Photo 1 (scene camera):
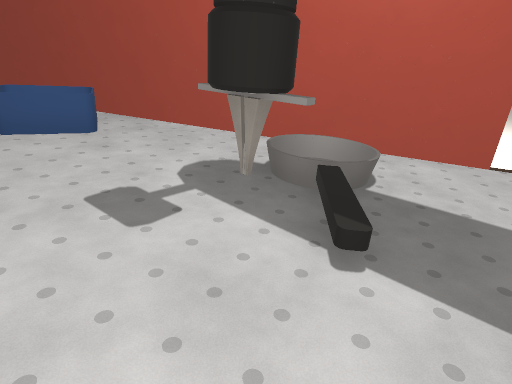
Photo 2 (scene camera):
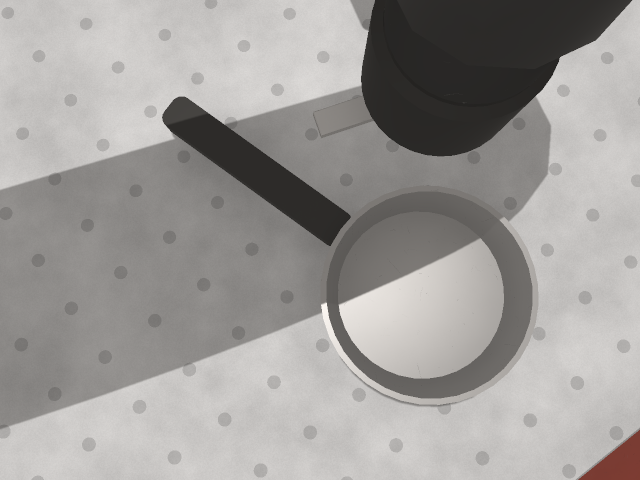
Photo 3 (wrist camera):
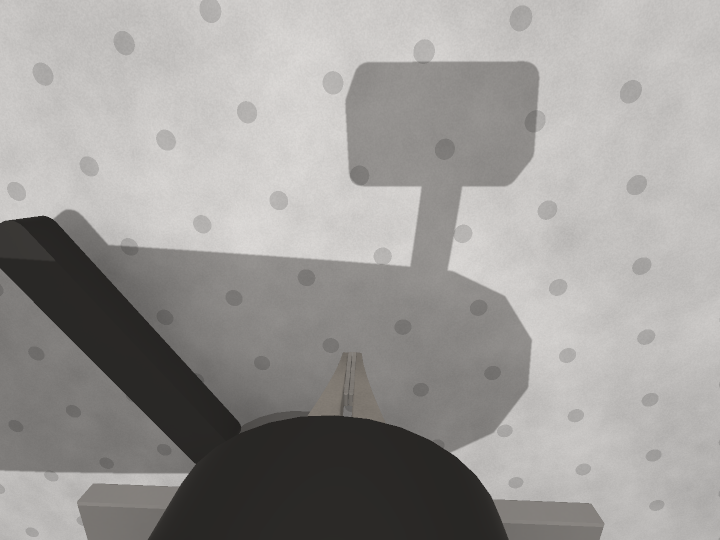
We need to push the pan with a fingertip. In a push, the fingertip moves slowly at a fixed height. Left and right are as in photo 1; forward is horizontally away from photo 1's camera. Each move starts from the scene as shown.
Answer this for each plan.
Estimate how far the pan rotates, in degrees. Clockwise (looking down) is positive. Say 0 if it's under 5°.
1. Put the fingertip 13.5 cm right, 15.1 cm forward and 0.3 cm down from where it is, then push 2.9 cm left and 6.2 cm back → 0
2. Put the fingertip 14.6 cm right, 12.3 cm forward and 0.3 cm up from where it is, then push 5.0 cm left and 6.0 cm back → 0
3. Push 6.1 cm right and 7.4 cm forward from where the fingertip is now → 34
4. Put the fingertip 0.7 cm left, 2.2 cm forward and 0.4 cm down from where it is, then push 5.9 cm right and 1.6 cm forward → 0
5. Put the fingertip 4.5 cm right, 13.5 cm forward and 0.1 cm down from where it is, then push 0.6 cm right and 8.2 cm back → -26
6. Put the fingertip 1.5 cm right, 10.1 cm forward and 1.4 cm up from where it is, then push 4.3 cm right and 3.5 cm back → 0
